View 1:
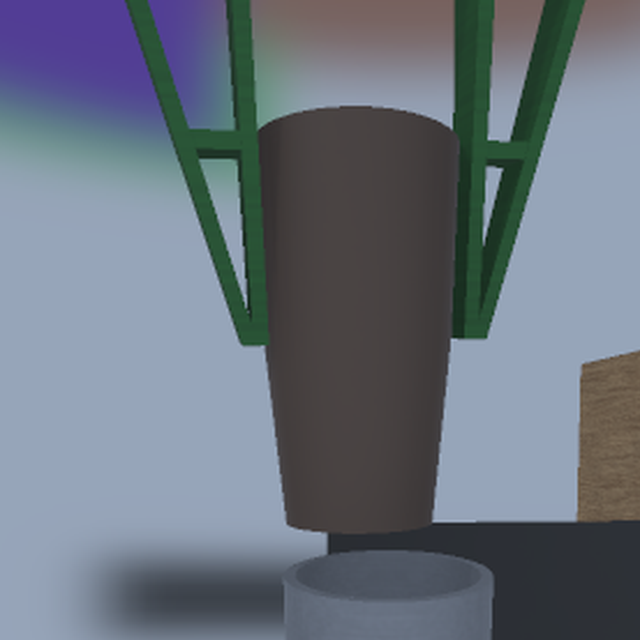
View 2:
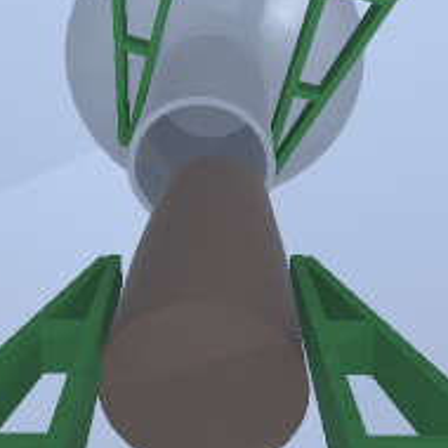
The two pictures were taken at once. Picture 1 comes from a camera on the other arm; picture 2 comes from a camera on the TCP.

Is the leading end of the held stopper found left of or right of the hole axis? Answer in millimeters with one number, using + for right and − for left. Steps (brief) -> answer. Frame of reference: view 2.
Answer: Tip at [214, 206], hole at [200, 167]
Gap along the axis ≈ 5.4 mm
Pushed straight in, it lands at [215, 191]
Its miss has a component of 16.8 px right
Scale that way ≈ 6.11 px/mm
Offset = 16.8 / 6.11 = 2.7 mm
=> 2.7

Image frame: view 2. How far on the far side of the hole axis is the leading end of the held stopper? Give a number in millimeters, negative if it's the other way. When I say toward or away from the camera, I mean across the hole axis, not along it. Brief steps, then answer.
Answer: View 2: tip at [214, 206], hole at [200, 167]
View 1: tip at [359, 521], hole at [388, 572]
Let g be the gap along the axis, d the offset away from view 2's camera, and s the offset to the right in view 2
s ≈ 2.7 mm
In view 2 it looks 5.9 mm out along the axis: 0.4 g + 0.92 d - 0.03 s = 5.9
In view 1 it looks 6.1 mm out along the axis: 0.97 g + 0.24 d - 0.04 s = 6.1
Solving: g = 5.4 mm, d = 4.2 mm
=> 4.2
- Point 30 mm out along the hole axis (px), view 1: [389, 303]
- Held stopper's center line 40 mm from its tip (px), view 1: [356, 160]
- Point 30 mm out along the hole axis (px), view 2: [189, 263]
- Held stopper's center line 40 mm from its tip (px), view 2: [202, 383]
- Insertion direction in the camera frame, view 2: [0.06, -0.34, 0.94]
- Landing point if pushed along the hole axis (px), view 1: [359, 565]
